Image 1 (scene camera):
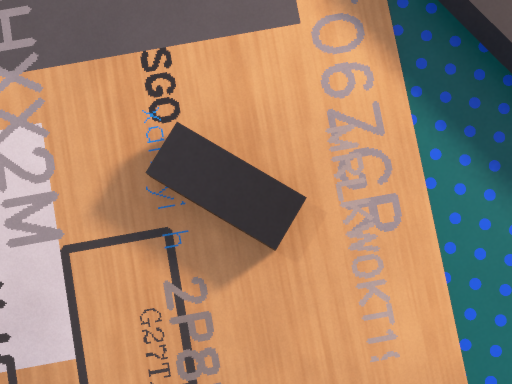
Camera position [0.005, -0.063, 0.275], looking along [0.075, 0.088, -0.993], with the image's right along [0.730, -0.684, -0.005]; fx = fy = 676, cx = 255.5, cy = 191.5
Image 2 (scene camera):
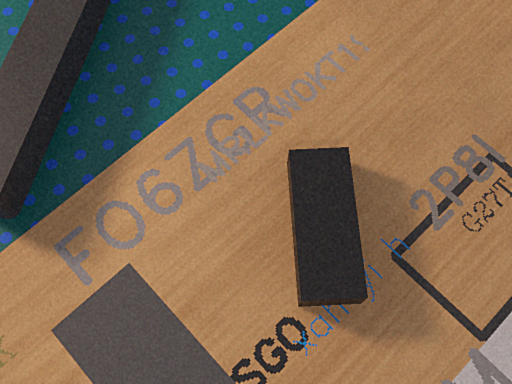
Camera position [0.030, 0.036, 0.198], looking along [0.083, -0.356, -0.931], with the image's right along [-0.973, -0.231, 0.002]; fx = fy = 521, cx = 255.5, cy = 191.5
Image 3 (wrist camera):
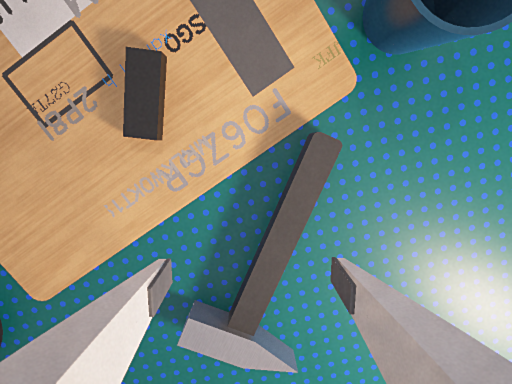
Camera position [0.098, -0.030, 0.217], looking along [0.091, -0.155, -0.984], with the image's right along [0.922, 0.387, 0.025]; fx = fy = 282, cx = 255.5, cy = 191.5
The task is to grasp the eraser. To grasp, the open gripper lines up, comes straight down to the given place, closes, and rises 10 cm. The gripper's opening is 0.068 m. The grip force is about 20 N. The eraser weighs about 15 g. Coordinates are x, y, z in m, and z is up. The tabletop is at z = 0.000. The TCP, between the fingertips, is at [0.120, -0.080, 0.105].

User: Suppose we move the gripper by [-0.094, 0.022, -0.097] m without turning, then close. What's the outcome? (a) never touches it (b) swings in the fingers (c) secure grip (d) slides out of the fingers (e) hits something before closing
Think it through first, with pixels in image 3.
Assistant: Open fingertips: [95, 137] and [190, 137]
Their height above the table: 0.007 m
Way in: clear.
The fingers overlap it by 0.006 m from their tips.
Width at the pads: 0.024 m
Once gripped, the pads press on it head-on.
Weight: about 15 g
Center of mass: [145, 96], 0.028 m horizontally from the middle of where it's gripped
The pads can hold that.
Answer: c

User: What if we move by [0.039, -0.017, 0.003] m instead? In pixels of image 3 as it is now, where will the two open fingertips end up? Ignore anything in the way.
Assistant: [241, 339] and [395, 337]

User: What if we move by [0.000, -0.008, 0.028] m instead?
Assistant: [140, 329] and [343, 327]

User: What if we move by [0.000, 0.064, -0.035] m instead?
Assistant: [232, 132] and [363, 132]

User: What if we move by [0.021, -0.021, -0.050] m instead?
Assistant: [215, 274] and [324, 273]
